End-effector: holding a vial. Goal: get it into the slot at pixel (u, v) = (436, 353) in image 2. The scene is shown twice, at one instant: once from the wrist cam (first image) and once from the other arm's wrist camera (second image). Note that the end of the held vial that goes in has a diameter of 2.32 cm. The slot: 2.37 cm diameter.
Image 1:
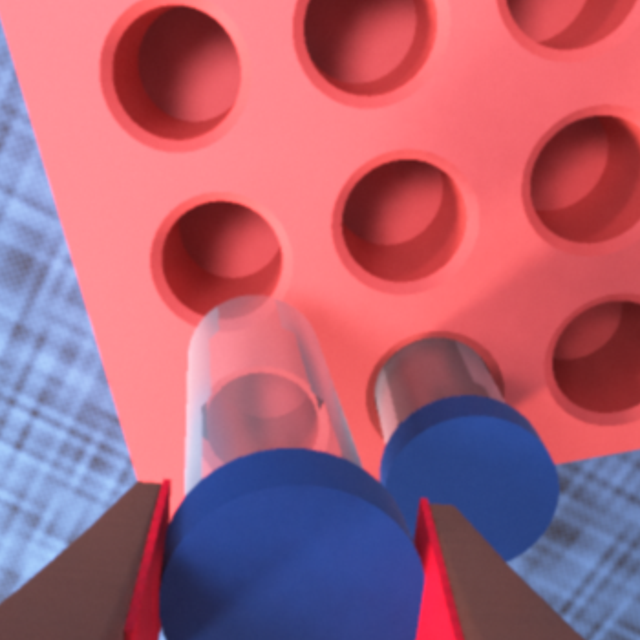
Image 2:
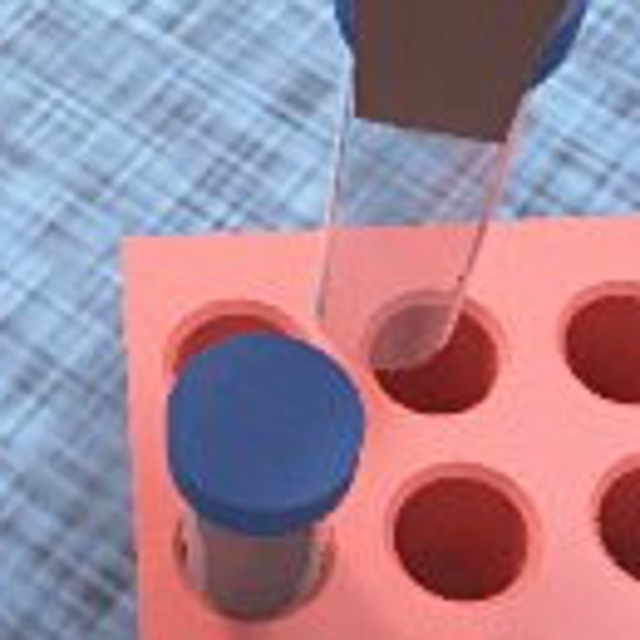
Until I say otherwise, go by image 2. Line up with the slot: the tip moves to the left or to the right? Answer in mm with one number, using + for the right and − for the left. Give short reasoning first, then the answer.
Tip at (385, 308), slot at (436, 353)
Gap along the axis ≈ 21.7 mm
Pushed straight in, it lands at (369, 378)
Its miss has a component of 58.3 px to the left
Scale that way ≈ 5.58 px/mm
Offset = 58.3 / 5.58 = 10.4 mm
Answer: 10.4

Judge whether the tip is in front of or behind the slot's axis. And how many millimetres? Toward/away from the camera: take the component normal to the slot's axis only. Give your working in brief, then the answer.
Image 2: tip at (385, 308), slot at (436, 353)
Image 1: tip at (253, 356), slot at (221, 263)
Let g be the gap along the axis, d the offset away from image 2's camera, and s the offset to the right in image 2
s ≈ -10.4 mm
In image 2 it looks 4.6 mm out along the axis: 0.55 g + 0.83 d + 0.03 s = 4.6
In image 1 it looks 9.9 mm across the axis (right is positive): -0.99 d - 0.15 s = 9.9
Solving: g = 21.6 mm, d = -8.4 mm
Answer: In front, 8.4 mm

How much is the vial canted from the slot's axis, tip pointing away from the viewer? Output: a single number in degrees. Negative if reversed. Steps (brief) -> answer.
If it were straight, the vial would be seen about 35° from end-on
It's seen about 30° from end-on
Its back end leans 35 - 30 = 5° toward the viewer, so its tip points away from the viewer
Answer: 5
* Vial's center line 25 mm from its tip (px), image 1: (262, 410)
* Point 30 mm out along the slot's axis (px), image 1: (209, 308)
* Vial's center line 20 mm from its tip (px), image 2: (400, 241)
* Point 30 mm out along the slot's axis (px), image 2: (467, 251)
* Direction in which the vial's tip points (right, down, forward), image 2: [-0.01, 0.29, 0.96]
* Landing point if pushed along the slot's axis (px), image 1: (257, 320)

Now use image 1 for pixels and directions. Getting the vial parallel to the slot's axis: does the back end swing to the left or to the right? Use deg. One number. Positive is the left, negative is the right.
5
